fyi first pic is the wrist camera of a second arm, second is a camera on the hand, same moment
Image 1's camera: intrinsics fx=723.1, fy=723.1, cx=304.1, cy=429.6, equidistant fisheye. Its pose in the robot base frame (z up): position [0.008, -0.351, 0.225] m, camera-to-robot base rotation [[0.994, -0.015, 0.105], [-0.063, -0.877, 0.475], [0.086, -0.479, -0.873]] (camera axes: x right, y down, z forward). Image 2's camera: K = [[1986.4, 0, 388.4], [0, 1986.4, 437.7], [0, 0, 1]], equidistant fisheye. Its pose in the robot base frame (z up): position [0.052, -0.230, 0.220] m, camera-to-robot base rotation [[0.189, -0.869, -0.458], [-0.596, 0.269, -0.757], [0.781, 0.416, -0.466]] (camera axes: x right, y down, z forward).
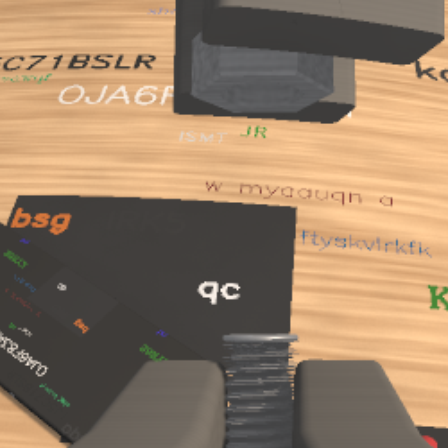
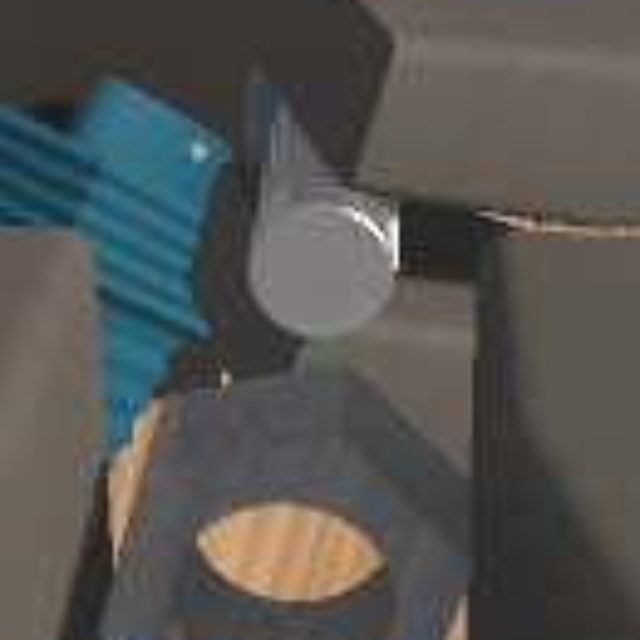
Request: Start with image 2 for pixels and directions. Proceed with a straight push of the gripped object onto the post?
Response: Yes. It's lined up and straight, so guide it straight on.
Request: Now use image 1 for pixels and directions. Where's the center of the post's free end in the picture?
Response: (260, 334)
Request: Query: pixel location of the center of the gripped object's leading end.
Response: (262, 95)
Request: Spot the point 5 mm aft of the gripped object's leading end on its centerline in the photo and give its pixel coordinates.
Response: (262, 51)
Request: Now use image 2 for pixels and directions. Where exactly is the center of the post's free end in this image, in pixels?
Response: (320, 273)
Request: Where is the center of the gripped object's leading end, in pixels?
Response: (293, 513)
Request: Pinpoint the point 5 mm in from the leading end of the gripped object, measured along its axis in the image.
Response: (286, 577)
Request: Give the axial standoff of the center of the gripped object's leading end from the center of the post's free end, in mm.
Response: 25.2
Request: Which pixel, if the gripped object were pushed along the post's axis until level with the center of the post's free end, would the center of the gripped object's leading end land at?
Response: (320, 272)
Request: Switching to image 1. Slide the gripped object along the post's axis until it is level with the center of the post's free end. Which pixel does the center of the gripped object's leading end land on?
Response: (261, 334)
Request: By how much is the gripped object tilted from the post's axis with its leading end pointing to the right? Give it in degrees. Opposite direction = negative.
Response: 0
